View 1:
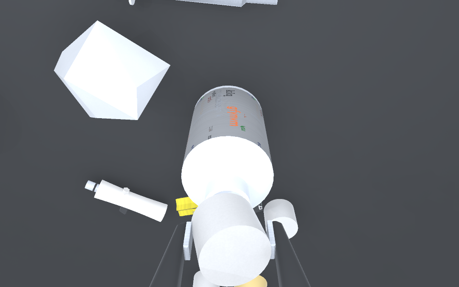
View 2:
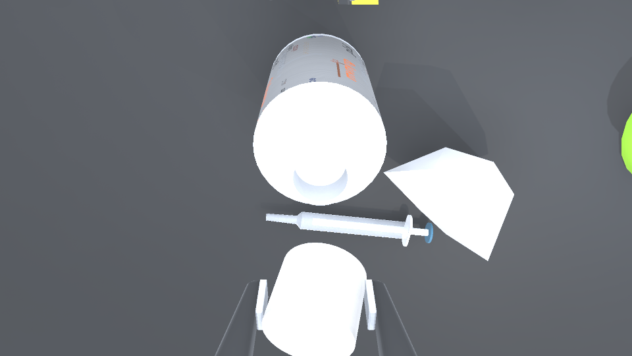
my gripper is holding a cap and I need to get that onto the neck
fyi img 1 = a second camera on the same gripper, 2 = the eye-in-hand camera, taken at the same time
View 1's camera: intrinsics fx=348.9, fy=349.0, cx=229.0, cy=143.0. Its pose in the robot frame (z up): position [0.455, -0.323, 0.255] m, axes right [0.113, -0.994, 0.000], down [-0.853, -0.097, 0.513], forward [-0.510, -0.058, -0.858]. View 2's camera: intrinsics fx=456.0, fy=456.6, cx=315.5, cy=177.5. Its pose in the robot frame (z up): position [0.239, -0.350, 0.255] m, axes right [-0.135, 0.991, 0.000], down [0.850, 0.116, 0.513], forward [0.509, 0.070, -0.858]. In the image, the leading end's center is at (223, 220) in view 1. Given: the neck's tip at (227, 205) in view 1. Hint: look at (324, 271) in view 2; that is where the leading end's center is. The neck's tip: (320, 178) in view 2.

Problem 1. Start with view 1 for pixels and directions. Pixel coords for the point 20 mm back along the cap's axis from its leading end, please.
(233, 249)
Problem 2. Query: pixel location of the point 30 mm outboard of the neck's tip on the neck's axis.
(226, 247)
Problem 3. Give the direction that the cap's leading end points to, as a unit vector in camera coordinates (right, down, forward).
[-0.22, -0.37, 0.90]
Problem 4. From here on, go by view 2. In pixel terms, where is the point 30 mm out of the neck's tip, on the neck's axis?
(321, 226)
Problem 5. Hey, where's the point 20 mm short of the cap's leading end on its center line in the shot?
(311, 322)
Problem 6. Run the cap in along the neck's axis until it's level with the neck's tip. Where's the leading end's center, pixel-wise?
(323, 217)
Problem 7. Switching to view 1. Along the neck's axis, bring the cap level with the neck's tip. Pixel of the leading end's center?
(223, 178)
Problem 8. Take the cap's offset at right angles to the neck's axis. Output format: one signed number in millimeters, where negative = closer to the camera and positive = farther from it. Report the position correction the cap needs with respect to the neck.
18.2
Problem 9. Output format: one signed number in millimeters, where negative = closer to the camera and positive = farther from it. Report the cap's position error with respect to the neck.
-18.2
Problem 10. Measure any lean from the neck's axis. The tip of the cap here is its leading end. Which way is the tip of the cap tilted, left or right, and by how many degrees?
Left, 12 degrees
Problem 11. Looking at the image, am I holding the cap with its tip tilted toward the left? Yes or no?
Yes
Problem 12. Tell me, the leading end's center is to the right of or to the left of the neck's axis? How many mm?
left, 2.0 mm
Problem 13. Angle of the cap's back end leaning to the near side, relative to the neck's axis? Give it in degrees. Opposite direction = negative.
9
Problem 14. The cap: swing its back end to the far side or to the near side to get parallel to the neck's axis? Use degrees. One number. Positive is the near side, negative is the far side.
-9
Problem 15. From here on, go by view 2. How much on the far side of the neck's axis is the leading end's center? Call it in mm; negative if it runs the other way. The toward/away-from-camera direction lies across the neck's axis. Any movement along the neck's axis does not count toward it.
18.3
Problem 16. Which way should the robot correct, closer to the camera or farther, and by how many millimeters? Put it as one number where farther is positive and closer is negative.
-18.3 mm
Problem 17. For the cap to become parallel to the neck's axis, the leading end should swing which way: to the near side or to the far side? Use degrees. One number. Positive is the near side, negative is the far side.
-8
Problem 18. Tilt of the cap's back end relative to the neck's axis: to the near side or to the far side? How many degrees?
far side, 8 deg
